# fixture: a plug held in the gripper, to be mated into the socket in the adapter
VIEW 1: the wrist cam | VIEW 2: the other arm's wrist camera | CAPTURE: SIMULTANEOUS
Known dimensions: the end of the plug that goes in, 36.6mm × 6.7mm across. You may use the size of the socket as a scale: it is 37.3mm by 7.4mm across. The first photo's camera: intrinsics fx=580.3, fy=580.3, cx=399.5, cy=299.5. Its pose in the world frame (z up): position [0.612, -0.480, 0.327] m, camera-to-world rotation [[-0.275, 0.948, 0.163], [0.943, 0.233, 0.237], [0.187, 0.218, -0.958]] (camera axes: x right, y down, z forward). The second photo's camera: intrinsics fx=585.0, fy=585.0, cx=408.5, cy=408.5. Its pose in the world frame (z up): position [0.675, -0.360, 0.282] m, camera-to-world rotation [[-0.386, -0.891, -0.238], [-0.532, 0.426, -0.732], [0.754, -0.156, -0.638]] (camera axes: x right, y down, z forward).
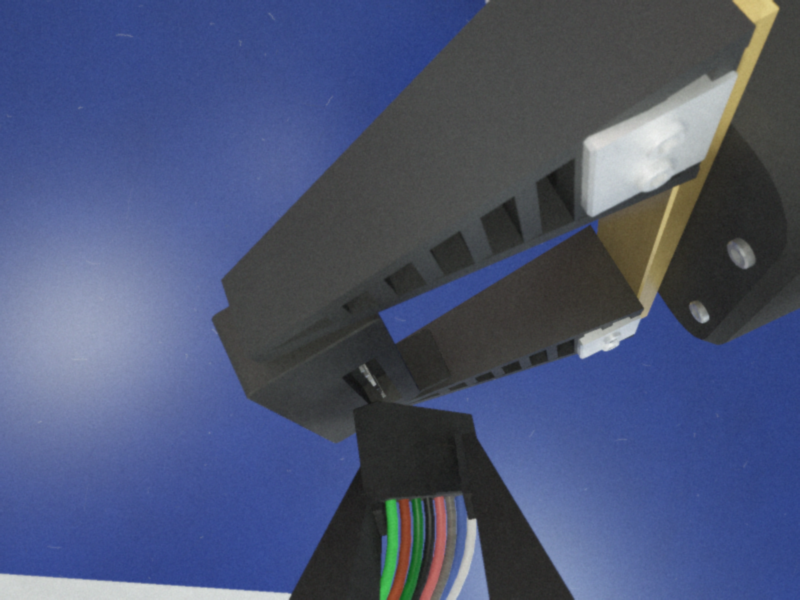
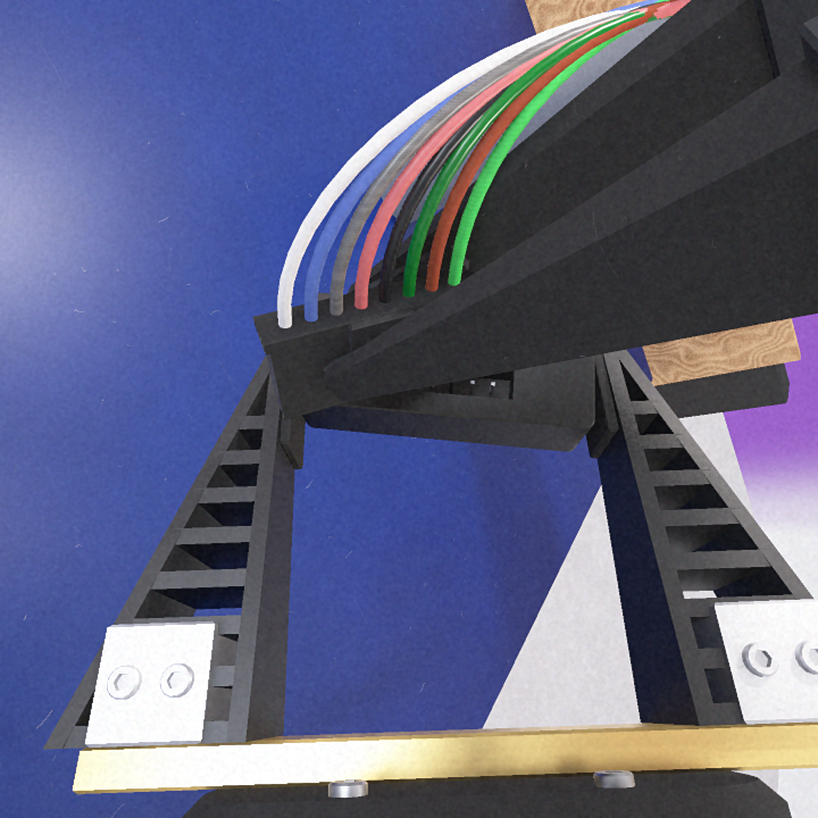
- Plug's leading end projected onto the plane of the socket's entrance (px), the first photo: [402, 384]
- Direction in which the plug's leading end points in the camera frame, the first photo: [-0.16, -0.90, 0.40]
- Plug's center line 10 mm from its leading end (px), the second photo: [374, 341]
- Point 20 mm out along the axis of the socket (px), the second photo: [419, 326]
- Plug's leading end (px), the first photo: [417, 411]
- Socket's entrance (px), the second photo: [421, 374]

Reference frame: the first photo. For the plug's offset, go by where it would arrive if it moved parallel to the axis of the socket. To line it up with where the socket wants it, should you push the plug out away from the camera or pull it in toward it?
Pull in
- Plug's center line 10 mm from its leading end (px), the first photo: [425, 456]
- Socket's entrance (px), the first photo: [376, 388]

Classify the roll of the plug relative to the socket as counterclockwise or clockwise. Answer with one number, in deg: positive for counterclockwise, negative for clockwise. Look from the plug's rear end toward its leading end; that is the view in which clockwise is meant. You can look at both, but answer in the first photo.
+29

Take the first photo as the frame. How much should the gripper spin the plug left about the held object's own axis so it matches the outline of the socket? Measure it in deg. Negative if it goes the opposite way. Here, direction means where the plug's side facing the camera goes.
-29
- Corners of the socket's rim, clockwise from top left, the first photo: [341, 377], [374, 357], [402, 397], [376, 412]

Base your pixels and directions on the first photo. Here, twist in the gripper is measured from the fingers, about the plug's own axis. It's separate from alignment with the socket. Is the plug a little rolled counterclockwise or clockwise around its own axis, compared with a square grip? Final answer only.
Counterclockwise
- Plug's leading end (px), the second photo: [375, 380]

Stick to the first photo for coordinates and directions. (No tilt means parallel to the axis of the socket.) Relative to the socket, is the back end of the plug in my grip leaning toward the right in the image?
No
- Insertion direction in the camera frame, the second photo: [0.03, 0.35, 0.93]
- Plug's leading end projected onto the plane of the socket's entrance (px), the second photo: [378, 395]
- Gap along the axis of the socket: 7.3 mm
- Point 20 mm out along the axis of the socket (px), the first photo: [422, 471]
